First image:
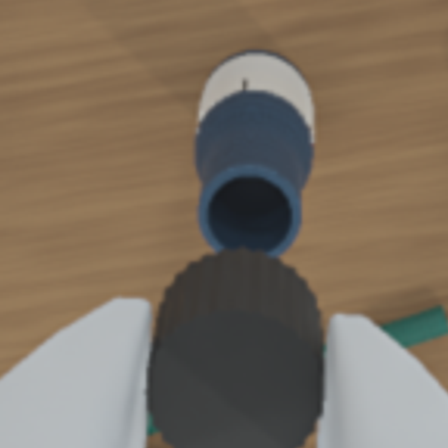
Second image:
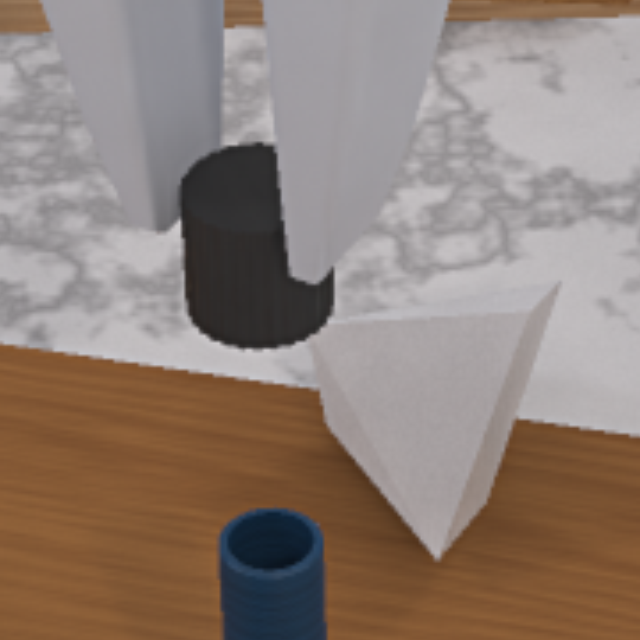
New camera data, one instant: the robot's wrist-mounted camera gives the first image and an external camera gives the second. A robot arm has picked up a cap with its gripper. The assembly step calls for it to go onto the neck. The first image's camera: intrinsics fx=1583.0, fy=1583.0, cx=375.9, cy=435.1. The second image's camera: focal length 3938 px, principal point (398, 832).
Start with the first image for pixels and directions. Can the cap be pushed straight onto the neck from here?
Yes. It's lined up and straight, so guide it straight on.
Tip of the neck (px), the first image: (249, 216)
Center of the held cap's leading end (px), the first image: (240, 326)
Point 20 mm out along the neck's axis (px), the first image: (246, 263)
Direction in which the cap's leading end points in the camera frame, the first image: [-0.05, -0.45, 0.89]
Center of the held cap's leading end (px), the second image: (260, 303)
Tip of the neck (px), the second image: (270, 541)
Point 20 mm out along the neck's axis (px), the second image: (266, 436)
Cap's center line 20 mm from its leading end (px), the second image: (255, 187)
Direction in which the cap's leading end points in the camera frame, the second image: [0.01, 0.70, 0.71]
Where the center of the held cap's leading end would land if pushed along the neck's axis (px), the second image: (270, 538)
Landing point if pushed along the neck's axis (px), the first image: (247, 213)
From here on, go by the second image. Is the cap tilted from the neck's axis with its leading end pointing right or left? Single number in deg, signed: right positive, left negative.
0
